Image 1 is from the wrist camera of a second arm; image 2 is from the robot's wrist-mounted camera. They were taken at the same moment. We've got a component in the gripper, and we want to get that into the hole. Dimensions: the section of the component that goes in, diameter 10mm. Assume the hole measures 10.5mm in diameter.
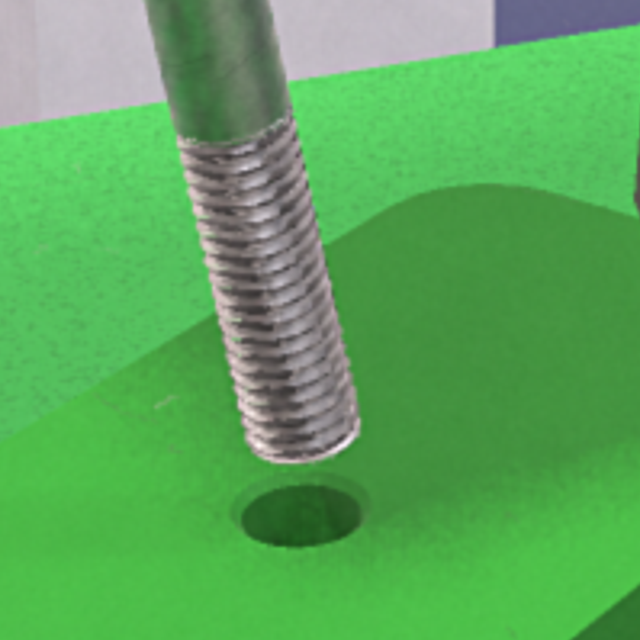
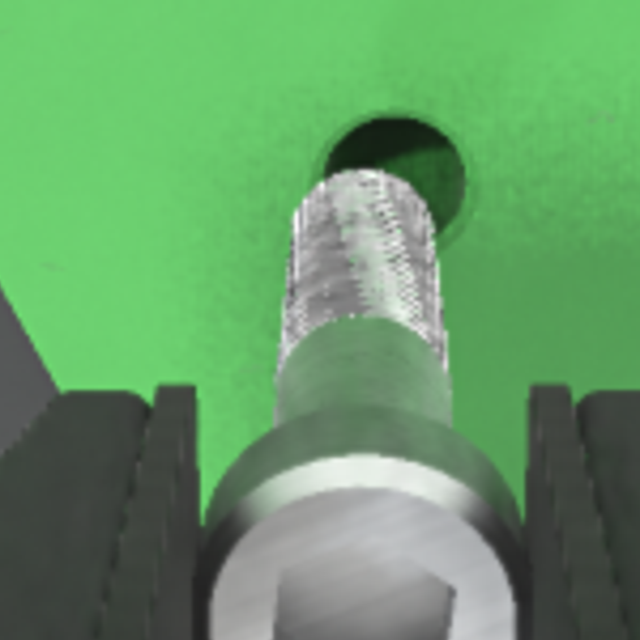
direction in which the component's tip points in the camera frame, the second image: [0.00, -0.39, 0.92]
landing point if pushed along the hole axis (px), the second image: x=361, y=186
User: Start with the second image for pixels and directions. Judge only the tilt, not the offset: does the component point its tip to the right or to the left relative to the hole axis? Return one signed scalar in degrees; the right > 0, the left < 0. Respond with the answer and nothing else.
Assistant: 0
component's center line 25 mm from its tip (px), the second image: x=362, y=358
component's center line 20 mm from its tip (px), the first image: x=259, y=233
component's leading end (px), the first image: x=304, y=434
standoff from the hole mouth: 8.6 mm
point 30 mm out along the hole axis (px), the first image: x=273, y=195
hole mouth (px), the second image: x=394, y=188
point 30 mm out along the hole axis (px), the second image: x=406, y=382
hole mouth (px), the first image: x=300, y=508
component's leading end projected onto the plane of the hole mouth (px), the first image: x=312, y=521
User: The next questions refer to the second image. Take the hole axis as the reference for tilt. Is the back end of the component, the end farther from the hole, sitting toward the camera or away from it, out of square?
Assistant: Toward the camera
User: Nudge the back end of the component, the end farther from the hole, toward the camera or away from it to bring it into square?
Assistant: Away from it
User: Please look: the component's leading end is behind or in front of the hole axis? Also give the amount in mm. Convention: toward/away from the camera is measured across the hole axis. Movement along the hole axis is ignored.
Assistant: in front, 0.2 mm
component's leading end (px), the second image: x=362, y=235
